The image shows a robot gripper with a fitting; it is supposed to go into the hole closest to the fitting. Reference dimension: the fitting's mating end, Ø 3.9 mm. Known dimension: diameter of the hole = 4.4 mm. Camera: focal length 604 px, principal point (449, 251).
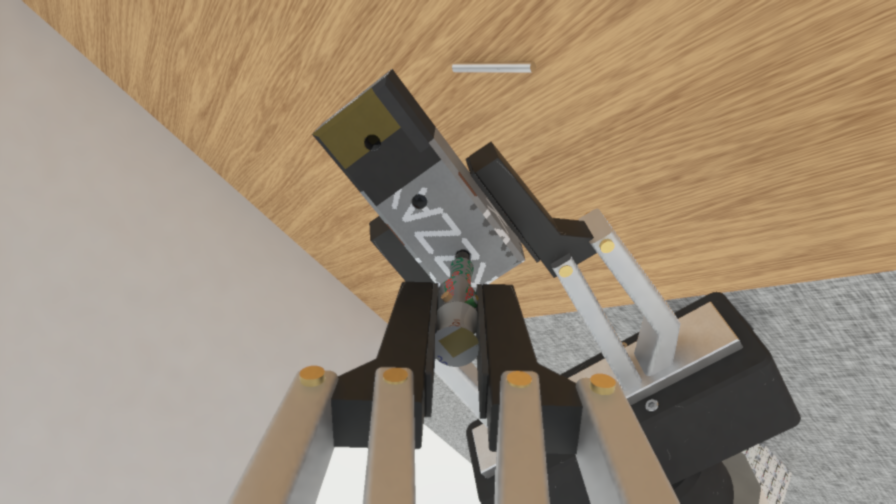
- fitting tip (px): (462, 257)
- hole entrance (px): (462, 256)
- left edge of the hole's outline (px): (455, 256)
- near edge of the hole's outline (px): (462, 249)
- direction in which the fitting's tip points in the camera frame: [0.06, -0.44, 0.90]

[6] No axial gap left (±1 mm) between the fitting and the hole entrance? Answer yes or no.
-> yes
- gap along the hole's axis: 0 mm
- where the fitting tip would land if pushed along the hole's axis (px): (462, 257)
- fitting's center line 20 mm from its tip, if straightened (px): (462, 289)

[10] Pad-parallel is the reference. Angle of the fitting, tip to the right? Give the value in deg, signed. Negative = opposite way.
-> 2

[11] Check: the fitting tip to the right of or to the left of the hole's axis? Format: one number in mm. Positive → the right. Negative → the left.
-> 0

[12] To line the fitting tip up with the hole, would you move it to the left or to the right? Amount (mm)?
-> 0 mm

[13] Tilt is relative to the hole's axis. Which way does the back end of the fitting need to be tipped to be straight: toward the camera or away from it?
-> The back end needs to be tipped toward the camera.

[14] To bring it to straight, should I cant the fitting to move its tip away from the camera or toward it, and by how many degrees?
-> Tip away from the camera, 2°

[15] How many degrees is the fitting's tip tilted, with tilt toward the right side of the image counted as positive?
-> 2°

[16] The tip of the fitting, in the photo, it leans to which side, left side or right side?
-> right
